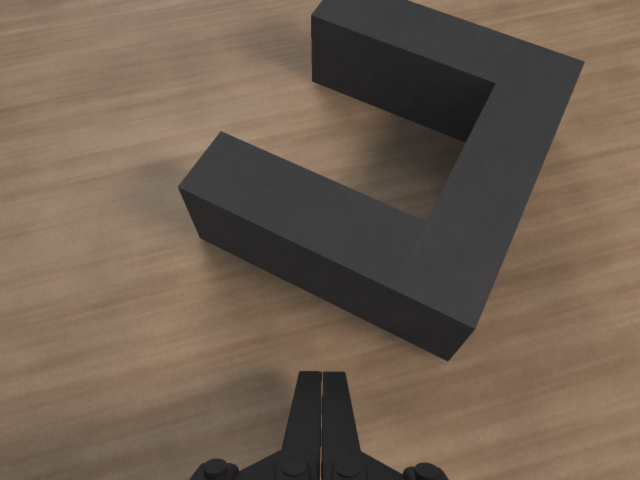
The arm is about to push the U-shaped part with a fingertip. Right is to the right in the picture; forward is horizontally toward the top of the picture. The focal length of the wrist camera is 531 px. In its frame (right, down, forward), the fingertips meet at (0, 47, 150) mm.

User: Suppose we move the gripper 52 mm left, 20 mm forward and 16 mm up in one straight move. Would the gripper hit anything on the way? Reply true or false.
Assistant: false

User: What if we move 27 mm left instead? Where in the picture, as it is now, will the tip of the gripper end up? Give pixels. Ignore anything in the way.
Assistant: (226, 408)

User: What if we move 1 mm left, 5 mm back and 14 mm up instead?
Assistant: (317, 417)
